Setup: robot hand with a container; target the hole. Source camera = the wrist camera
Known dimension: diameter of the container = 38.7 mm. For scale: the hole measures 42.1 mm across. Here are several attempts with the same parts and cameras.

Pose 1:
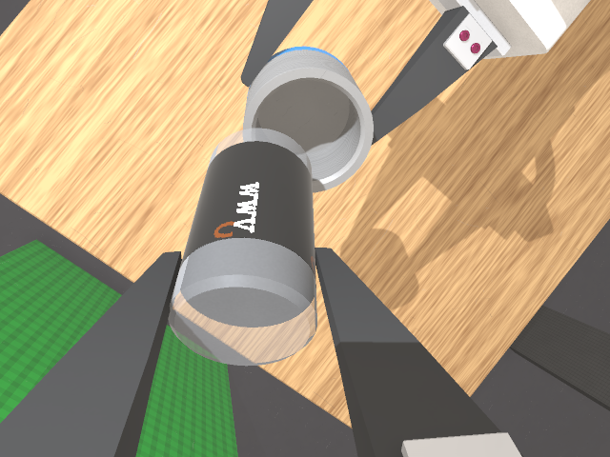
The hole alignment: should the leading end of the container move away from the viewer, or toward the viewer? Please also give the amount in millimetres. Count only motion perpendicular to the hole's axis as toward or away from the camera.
toward, 8 mm
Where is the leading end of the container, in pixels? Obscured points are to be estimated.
(261, 170)
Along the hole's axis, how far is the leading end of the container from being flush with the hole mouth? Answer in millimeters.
12 mm

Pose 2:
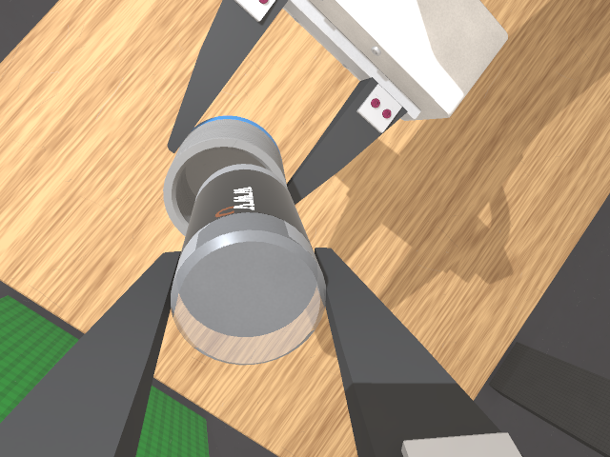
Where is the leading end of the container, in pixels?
(244, 210)
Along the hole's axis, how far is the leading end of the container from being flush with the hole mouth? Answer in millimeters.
12 mm

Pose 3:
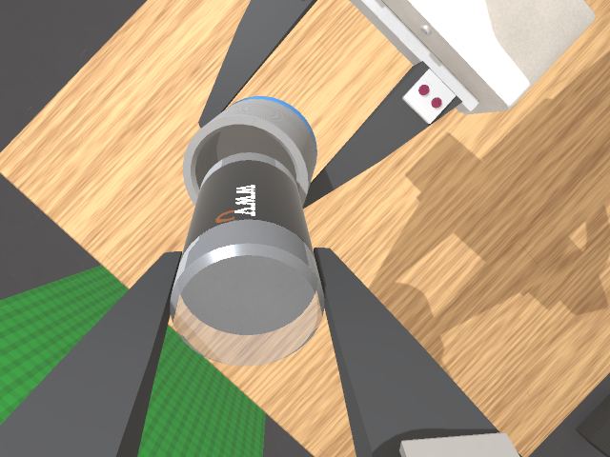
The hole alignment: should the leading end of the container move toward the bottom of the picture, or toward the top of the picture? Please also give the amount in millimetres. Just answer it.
up, 5 mm
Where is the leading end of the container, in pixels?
(249, 198)
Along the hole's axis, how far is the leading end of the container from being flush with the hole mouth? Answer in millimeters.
7 mm
